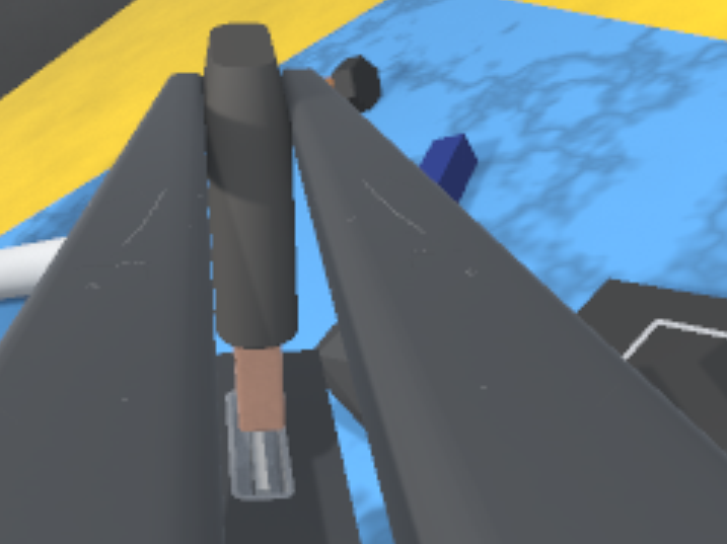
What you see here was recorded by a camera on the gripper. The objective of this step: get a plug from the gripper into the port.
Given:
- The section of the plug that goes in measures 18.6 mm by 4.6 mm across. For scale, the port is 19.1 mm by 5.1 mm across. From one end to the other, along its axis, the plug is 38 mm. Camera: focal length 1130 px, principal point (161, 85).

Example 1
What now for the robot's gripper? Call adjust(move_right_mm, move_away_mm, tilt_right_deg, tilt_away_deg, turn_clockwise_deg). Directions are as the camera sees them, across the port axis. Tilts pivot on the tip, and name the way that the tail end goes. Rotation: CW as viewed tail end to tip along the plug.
adjust(-0.1, 0.0, 1, 1, 0)
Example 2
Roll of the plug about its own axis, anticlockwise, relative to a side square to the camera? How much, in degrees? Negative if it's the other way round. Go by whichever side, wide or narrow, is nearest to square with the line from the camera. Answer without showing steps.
2
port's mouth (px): (257, 440)
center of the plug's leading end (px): (256, 381)
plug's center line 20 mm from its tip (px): (249, 213)
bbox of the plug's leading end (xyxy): [232, 337, 285, 433]
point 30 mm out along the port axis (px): (248, 189)
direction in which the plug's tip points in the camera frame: [0.06, 0.95, 0.30]
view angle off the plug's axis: 58 degrees
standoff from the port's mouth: 7.3 mm
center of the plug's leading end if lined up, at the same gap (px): (255, 382)
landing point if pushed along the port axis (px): (258, 440)
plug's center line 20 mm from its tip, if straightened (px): (251, 212)
